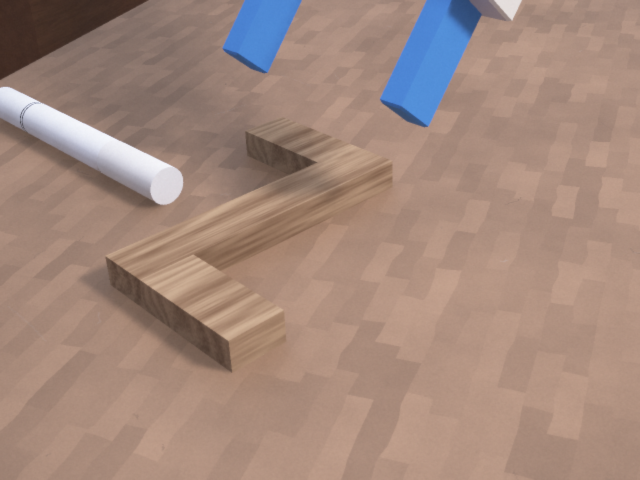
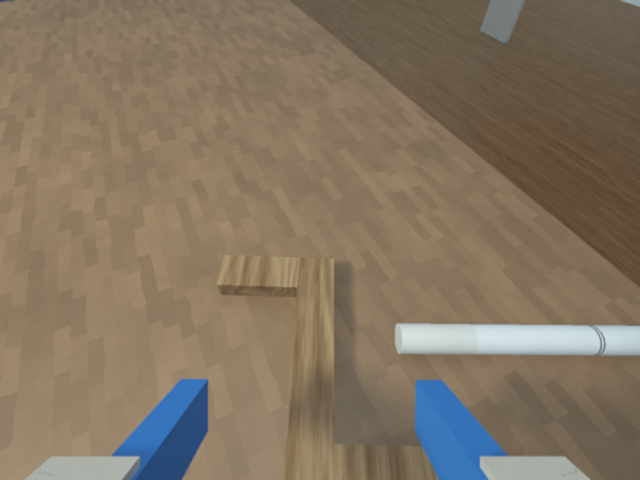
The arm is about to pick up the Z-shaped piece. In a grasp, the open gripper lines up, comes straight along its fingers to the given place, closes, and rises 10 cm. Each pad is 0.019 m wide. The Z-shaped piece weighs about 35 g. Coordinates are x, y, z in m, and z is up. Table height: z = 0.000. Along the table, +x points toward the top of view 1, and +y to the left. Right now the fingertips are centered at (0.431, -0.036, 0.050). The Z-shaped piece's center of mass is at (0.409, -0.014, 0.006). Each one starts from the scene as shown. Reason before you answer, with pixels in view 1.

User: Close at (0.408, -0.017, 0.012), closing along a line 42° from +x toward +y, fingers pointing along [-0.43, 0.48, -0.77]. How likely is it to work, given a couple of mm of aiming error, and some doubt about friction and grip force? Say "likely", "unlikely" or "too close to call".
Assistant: Open fingertips: (212, 174) and (339, 241)
Their height above the table: 0.012 m
Way in: clear.
The fingers overlap it by 0.008 m from their tips.
Width at the pads: 0.021 m
Once gripped, the pads press on it head-on.
Weight: about 35 g
Center of mass: (262, 218)
The pads can hold that.
Answer: likely

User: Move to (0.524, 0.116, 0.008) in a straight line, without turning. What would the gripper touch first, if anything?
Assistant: Path of the gripper's tip: (317, 86) to (14, 110)
Height above the table: 0.050 m to 0.008 m
After 0.156 m, a finger hits the marker at (12, 89).
Answer: The marker

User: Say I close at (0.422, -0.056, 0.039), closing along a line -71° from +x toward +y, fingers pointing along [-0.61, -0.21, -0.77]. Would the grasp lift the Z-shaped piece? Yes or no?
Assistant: Open fingertips: (272, 138) and (460, 105)
Their height above the table: 0.039 m
Way in: clear.
Between the pads: nothing. They close 0.032 m to the side of it.
Answer: No

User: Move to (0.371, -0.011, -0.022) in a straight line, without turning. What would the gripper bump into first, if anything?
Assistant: Path of the gripper's tip: (317, 86) to (253, 336)
Height above the table: 0.050 m to -0.022 m
After 0.061 m, a finger hits the table at (213, 207).
Answer: The table

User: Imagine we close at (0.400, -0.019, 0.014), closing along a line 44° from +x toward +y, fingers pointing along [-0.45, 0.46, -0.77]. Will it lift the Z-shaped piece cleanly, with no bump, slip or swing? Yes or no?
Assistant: Open fingertips: (210, 180) and (348, 246)
Their height above the table: 0.014 m
Way in: clear.
The fingers overlap it by 0.005 m from their tips.
Width at the pads: 0.021 m
Once gripped, the pads press on it head-on.
Weight: about 35 g
Center of mass: (262, 218)
The pads can hold that.
Answer: Yes
